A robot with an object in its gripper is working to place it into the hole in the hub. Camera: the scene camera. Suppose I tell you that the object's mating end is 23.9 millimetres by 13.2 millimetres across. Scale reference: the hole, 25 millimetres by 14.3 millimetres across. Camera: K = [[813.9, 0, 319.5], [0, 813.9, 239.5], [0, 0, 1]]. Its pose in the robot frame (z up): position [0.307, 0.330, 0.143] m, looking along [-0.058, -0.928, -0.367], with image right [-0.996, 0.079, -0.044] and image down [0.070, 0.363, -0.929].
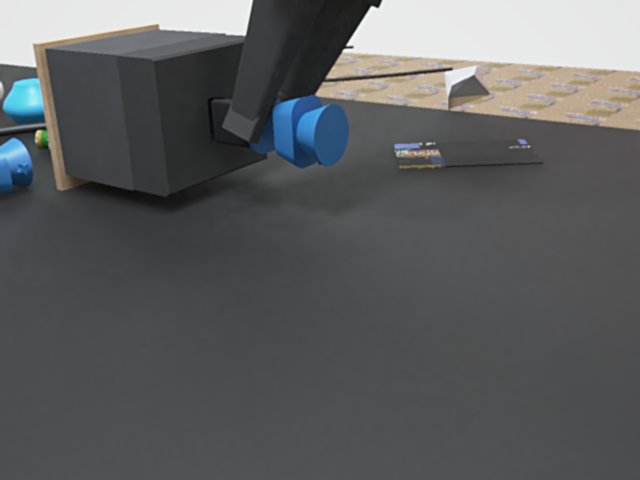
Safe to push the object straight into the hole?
Yes. It's lined up and straight, so slide it straight in.
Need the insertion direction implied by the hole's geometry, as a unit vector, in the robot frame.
[0.75, -0.66, 0.00]
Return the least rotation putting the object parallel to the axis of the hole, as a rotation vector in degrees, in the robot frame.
[0, 0, 0]
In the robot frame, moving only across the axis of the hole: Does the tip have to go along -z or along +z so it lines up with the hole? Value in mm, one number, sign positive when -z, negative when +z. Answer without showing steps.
-0.2
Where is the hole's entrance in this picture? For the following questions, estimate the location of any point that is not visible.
(218, 118)
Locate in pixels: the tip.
(220, 119)
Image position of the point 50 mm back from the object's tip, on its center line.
(291, 129)
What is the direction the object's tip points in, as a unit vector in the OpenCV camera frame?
[-0.80, -0.19, 0.57]
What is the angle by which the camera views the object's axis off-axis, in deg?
47°
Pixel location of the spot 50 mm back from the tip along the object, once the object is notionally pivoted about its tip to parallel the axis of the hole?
(291, 129)
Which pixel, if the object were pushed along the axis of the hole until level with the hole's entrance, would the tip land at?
(218, 118)
